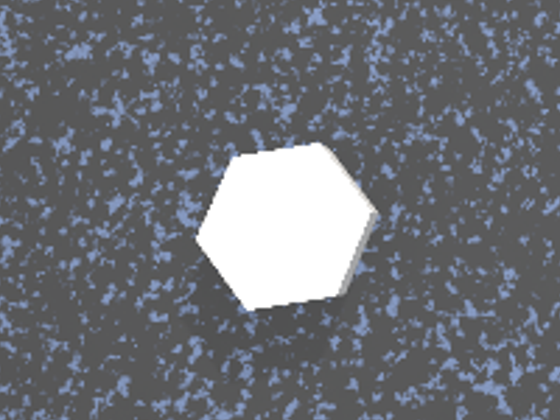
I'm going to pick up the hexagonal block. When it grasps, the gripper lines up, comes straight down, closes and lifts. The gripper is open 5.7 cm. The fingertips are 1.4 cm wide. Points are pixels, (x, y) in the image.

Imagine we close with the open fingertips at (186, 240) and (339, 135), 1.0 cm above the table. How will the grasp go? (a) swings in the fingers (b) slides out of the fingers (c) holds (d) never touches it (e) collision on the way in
c
